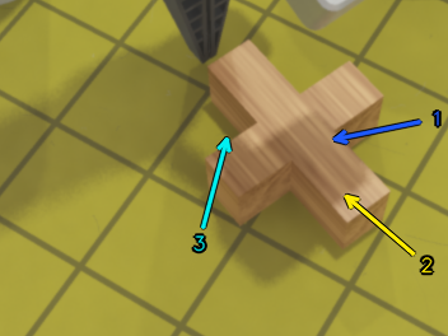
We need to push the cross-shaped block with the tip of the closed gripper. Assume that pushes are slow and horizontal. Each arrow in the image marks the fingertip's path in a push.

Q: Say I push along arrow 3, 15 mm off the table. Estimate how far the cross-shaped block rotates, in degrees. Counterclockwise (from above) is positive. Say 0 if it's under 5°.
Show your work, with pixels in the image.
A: The push goes from (203, 227) to (226, 139).
In the image, it goes mostly up.
The center of mass is at (295, 143).
The push's line passes left of the center of mass.
Pushing up, left of the center of mass, turns it clockwise.
Answer: -25
